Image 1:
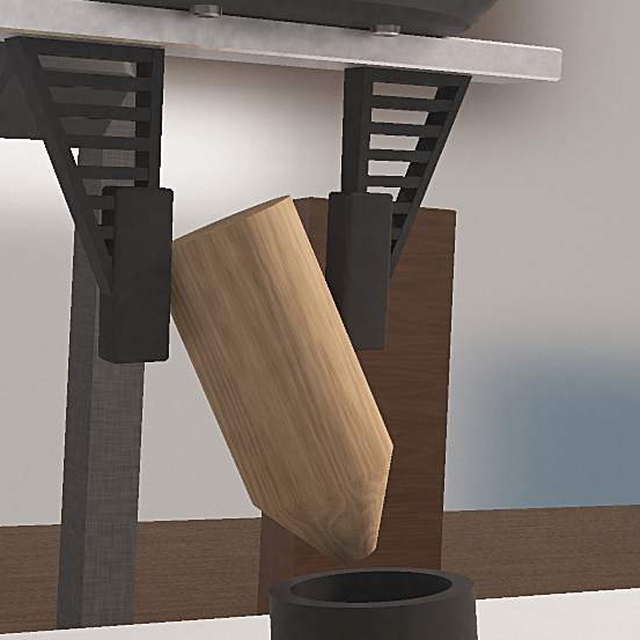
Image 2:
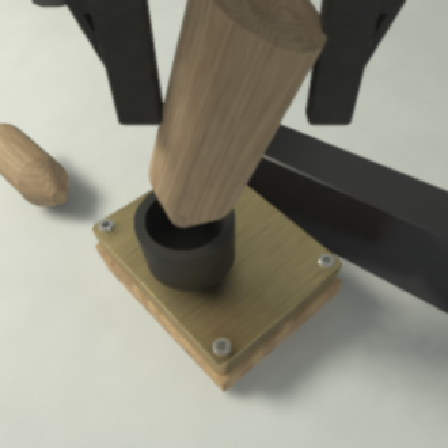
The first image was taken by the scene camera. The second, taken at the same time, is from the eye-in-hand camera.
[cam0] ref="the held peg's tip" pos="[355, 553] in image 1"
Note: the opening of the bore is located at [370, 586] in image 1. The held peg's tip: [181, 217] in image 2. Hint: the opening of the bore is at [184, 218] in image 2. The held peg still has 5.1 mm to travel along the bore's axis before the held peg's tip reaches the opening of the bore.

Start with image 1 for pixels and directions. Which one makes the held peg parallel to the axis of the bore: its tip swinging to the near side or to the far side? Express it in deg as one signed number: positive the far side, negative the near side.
-12

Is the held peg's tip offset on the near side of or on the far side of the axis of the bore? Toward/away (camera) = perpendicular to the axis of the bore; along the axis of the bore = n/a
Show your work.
Image 1: tip at [355, 553], bore at [370, 586]
Image 2: tip at [181, 217], bore at [184, 218]
Let g be the gap along the axis, d the offset away from image 1's camera, and s the offset to the right in image 1
s ≈ -2.3 mm
In image 1 it looks 5.7 mm out along the axis: 0.98 g + 0.19 d = 5.7
In image 2 it looks -1.1 mm across the axis (right is positive): -0.72 d - 0.7 s = -1.1
Solving: g = 5.1 mm, d = 3.8 mm
Final answer: far side

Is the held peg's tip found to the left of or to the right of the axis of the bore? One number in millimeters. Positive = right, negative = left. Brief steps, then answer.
Tip at [355, 553], bore at [370, 586]
Gap along the axis ≈ 5.1 mm
Pushed straight in, it lands at [357, 582]
Its miss has a component of 13.0 px left
Scale that way ≈ 5.69 px/mm
Offset = 13.0 / 5.69 = 2.3 mm
Final answer: -2.3

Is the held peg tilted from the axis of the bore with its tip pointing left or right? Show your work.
Tip at [355, 553]
50 mm back along its center line: [247, 296]
If it were straight, that would be at [340, 273]
The difference has a component of 91.5 px left
At about 5.68 px/mm, that's 91.5 / 5.68 = 16.1 mm
Its rear end leans asin(16.1 / 50) = 19° that way, so its tip points right
Final answer: right
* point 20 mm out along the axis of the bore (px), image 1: [364, 471]
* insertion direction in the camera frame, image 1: [0.05, 1.00, -0.04]
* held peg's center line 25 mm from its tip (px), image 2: [203, 159]
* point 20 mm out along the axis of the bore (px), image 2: [176, 171]
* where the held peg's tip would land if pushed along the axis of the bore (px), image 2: [183, 228]

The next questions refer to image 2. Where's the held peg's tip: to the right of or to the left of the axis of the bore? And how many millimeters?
1.2 mm left

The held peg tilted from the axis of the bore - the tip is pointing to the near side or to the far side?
far side

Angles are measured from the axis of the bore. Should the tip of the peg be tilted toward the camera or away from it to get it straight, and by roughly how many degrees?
Toward the camera, 6°

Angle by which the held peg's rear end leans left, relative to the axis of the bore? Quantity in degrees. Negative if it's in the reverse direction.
-21

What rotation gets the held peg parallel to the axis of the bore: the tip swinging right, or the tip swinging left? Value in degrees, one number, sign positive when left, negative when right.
-21
